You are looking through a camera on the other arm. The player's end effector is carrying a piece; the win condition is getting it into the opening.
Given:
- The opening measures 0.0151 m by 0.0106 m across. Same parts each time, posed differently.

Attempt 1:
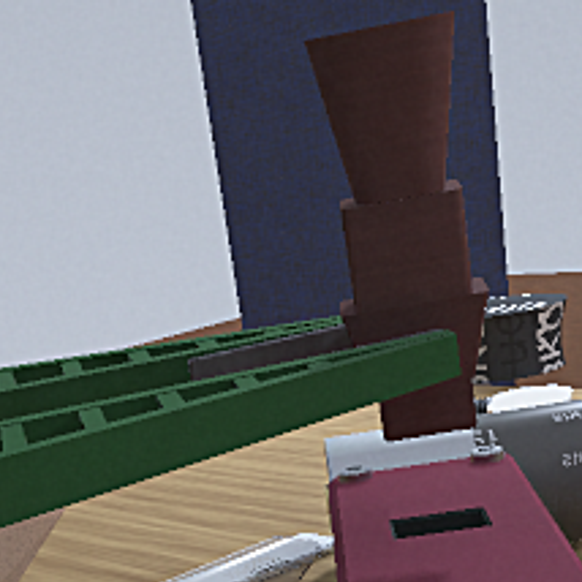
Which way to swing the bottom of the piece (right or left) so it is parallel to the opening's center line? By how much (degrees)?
1.2° left
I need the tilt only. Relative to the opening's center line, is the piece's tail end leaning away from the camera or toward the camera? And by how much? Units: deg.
3.0° toward
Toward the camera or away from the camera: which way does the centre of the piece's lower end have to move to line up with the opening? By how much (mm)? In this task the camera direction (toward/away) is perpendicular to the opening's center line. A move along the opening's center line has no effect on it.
0.0 mm
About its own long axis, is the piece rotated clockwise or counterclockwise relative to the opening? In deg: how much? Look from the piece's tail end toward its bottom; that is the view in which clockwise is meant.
2.5° clockwise
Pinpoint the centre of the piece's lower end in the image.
(429, 427)
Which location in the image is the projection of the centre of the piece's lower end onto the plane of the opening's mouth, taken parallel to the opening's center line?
(439, 522)
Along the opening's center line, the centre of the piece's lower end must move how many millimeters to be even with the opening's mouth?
16.0 mm

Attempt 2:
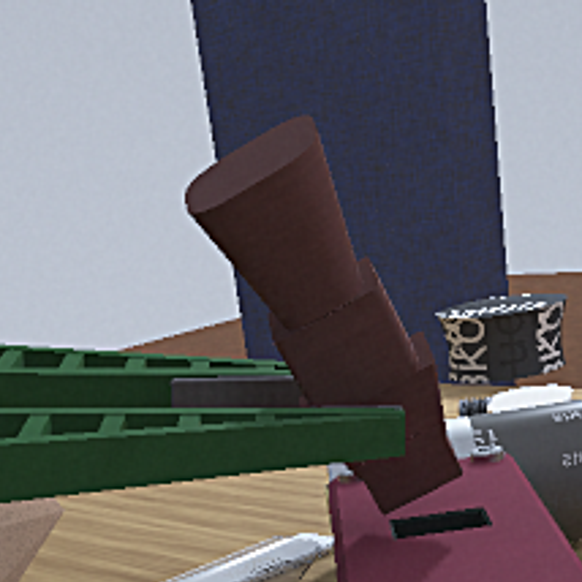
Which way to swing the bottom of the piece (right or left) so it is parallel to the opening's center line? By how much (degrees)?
18.8° left
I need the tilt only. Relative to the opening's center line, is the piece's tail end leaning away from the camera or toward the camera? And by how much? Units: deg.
16.1° toward
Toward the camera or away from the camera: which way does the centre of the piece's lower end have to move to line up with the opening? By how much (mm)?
3.7 mm toward
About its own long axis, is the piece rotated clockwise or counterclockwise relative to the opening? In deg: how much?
0.7° counterclockwise
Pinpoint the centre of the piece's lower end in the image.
(418, 482)
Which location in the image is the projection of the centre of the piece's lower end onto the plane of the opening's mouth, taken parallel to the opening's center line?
(422, 518)
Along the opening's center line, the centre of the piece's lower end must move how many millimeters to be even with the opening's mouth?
6.4 mm

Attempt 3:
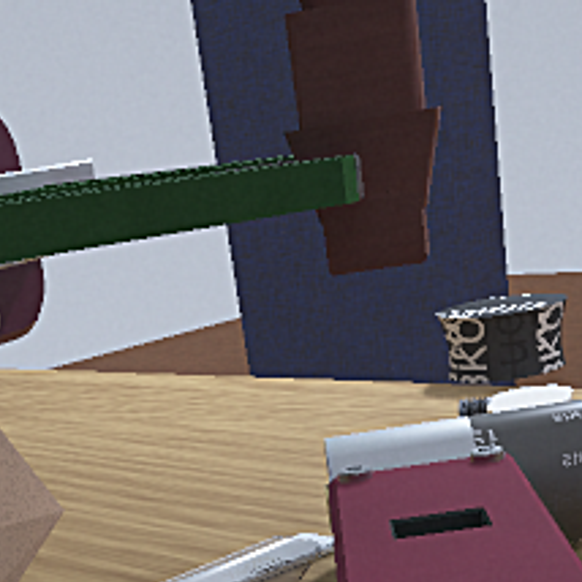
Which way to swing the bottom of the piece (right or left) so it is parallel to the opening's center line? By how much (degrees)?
0.0°
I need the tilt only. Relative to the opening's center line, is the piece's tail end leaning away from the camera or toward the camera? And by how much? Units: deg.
0.0°
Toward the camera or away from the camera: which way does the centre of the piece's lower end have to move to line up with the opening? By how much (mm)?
0.7 mm away
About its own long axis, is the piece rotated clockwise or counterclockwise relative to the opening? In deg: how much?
7.9° clockwise
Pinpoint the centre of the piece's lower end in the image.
(380, 265)
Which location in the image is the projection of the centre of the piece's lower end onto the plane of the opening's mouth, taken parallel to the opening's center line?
(410, 527)
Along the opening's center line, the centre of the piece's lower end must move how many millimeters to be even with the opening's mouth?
41.9 mm

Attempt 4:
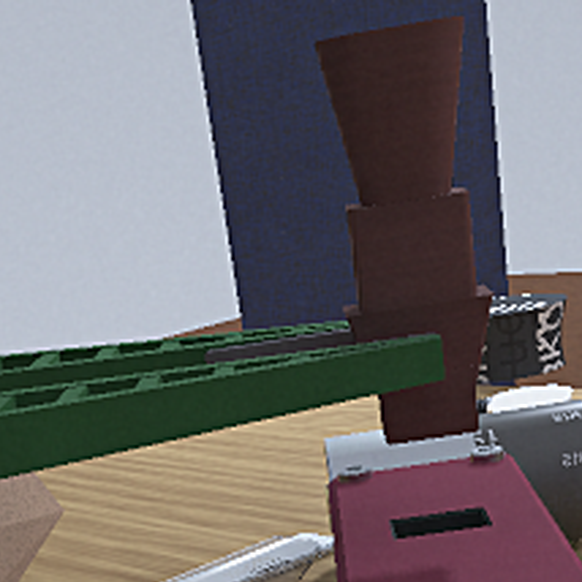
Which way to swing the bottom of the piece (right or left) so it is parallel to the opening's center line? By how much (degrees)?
0.0°
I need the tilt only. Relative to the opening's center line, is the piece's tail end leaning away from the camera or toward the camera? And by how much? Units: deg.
0.0°
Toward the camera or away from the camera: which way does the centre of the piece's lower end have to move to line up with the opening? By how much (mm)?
0.0 mm
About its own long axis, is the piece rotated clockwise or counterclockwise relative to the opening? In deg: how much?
0.0°
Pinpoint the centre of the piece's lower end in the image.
(430, 432)
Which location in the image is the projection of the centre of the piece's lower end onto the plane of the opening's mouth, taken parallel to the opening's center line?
(439, 522)
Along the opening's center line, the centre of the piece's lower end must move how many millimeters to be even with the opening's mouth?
15.2 mm

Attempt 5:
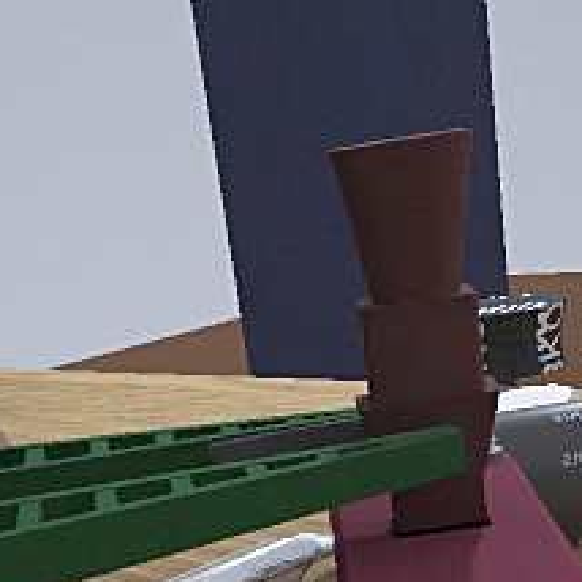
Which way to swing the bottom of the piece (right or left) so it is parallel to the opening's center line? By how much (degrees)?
0.1° left
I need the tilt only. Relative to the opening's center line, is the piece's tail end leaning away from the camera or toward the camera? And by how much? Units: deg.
0.0°
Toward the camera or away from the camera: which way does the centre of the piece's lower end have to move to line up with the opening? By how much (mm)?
0.1 mm away
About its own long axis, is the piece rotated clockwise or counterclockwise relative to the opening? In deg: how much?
0.0°
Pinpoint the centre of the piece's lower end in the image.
(438, 518)
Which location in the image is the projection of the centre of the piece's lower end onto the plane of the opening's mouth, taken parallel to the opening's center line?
(439, 522)
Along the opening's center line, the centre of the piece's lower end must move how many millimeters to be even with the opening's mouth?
0.8 mm

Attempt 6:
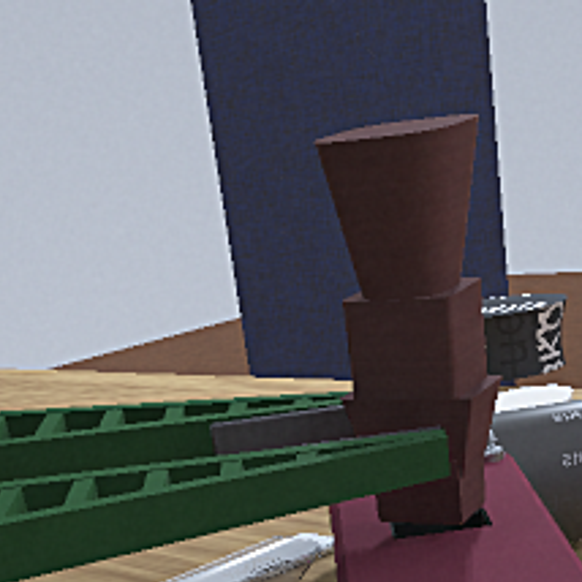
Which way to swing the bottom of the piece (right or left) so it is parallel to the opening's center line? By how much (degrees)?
0.8° right
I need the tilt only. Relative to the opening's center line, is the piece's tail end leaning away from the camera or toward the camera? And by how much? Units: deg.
3.5° toward
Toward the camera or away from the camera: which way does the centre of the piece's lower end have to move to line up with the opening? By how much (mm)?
2.3 mm away
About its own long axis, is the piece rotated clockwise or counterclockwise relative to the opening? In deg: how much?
28.8° clockwise
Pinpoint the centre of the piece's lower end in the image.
(432, 512)
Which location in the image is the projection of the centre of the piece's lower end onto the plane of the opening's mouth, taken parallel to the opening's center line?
(434, 527)
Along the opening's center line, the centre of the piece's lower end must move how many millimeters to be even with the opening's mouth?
2.5 mm

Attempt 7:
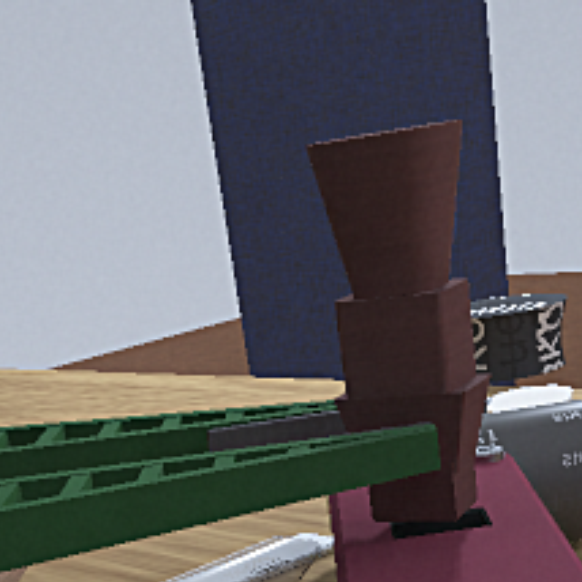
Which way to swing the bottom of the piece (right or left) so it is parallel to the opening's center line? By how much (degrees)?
0.0°
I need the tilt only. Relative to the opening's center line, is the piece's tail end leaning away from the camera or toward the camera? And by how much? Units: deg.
0.0°
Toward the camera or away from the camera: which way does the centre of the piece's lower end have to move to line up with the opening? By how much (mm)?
0.0 mm
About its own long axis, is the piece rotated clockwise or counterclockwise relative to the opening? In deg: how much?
25.9° clockwise
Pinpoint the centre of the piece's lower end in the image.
(425, 512)
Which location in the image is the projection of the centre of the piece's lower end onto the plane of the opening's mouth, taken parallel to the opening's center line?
(426, 524)
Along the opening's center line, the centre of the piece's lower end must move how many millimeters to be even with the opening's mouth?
2.1 mm

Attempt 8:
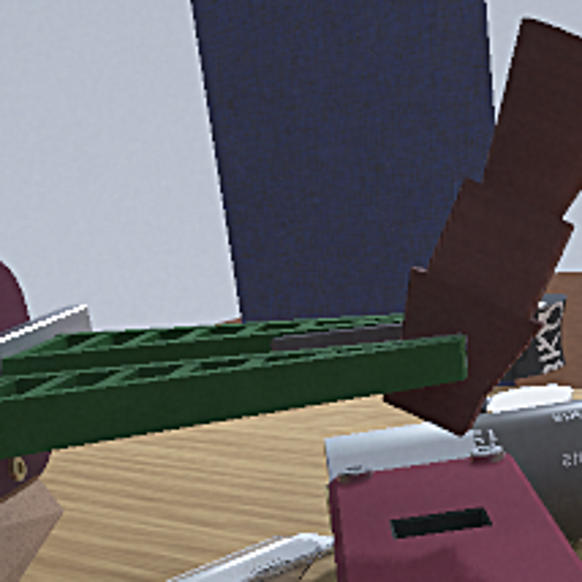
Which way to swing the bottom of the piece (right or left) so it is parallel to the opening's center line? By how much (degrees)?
30.5° right
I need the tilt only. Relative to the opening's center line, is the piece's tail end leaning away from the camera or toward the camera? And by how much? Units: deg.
3.1° away
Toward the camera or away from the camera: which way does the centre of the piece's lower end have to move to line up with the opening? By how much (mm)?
6.1 mm toward
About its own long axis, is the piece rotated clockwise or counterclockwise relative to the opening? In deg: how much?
14.5° clockwise
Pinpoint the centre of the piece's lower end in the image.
(426, 417)
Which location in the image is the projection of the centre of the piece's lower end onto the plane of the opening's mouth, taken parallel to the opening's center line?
(436, 513)
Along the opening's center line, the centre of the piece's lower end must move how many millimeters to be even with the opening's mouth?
16.5 mm
